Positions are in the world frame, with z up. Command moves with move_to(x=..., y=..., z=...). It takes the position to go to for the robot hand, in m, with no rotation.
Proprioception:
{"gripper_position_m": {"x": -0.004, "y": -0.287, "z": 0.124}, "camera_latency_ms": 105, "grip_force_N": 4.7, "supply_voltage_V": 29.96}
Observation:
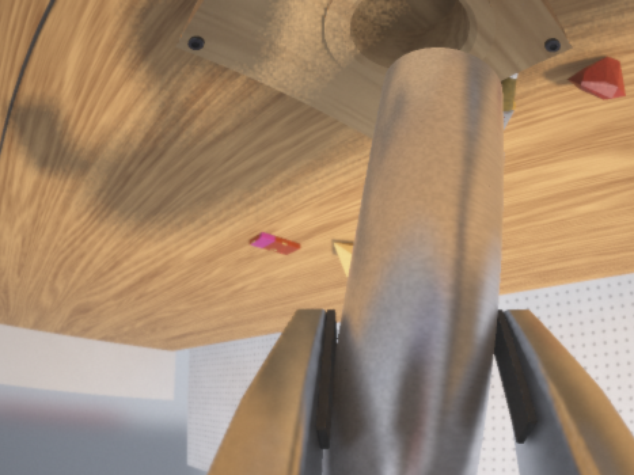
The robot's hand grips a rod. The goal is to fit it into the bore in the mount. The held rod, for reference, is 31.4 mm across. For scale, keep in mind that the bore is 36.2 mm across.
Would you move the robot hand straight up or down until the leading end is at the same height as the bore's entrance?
move_to(x=-0.004, y=-0.287, z=0.098)
